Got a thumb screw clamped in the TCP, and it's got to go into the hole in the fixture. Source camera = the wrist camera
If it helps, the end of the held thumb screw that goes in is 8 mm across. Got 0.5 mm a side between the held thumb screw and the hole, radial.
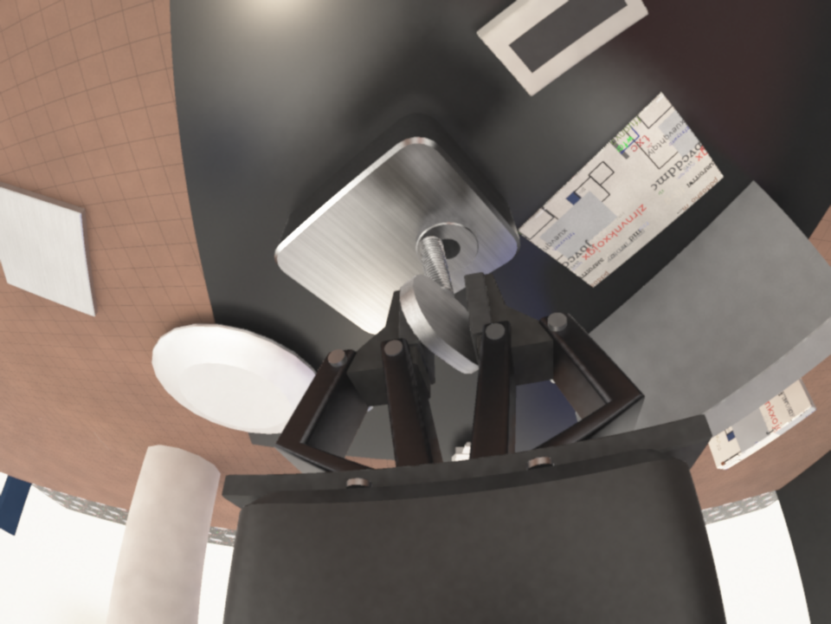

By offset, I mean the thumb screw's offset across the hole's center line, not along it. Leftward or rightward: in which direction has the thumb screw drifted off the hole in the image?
Leftward

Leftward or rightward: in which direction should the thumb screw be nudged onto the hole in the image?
Rightward

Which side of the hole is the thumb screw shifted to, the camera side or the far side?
The camera side, 3.1 mm.

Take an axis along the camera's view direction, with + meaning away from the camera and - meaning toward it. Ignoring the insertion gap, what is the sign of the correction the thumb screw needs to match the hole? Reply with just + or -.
+

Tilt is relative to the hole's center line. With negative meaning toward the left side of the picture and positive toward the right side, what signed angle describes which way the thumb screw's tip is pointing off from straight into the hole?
-5°

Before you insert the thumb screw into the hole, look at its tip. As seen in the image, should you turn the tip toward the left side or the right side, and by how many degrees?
The right side, 5 degrees

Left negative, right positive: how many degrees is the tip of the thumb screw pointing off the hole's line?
-5°
